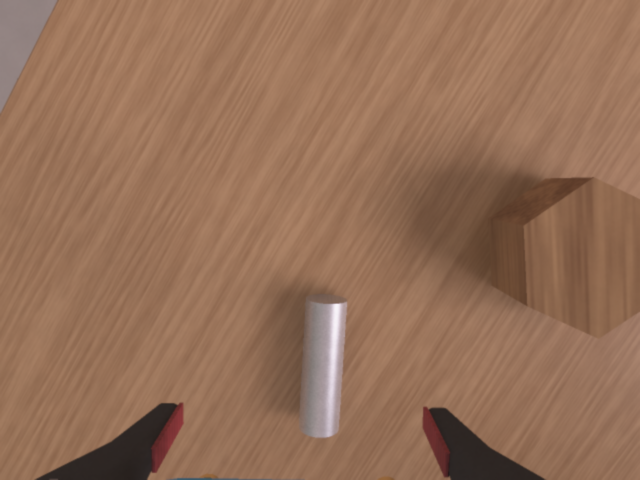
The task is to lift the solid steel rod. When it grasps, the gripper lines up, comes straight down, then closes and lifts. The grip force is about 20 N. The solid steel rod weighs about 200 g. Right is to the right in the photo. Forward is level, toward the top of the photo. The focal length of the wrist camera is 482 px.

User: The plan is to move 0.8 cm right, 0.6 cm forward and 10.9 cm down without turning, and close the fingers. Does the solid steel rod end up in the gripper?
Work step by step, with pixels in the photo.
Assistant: Open fingertips: [253, 304] and [391, 306]
Their height above the table: 0.6 cm
Way in: clear.
The fingers overlap it by 1.5 cm from their tips.
Width at the pads: 2.0 cm
Once gripped, the pads press on it head-on.
Weight: about 200 g
Center of mass: [322, 364], 3.0 cm horizontally from the middle of where it's gripped
The pads can hold that.
Answer: Yes.
